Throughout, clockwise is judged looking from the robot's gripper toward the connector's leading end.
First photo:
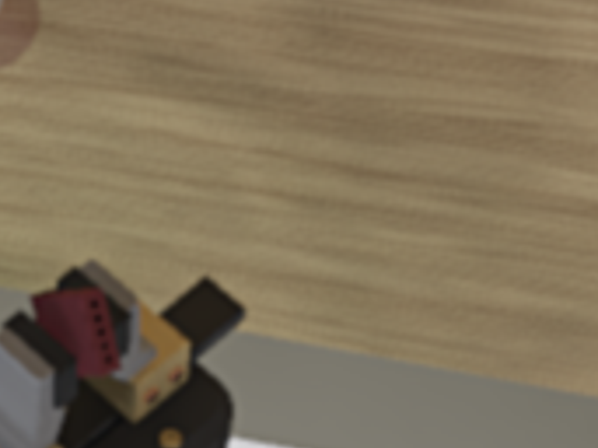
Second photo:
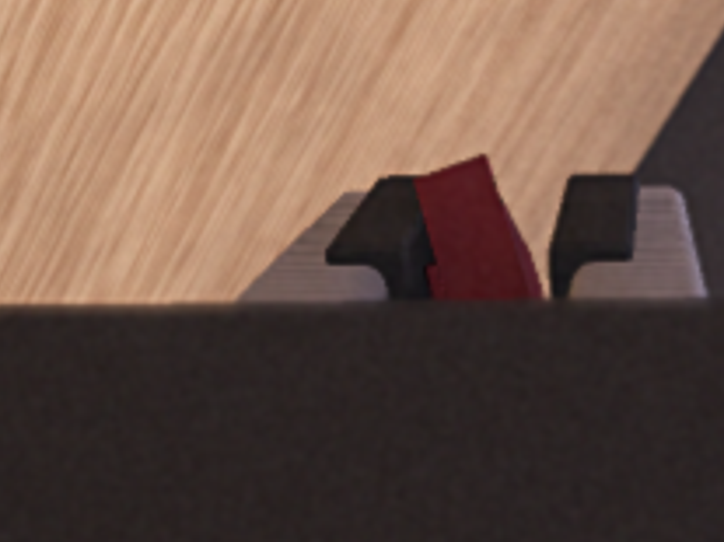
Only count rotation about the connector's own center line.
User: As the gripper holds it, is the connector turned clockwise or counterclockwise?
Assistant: Counterclockwise
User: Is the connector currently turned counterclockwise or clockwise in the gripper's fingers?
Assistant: Counterclockwise
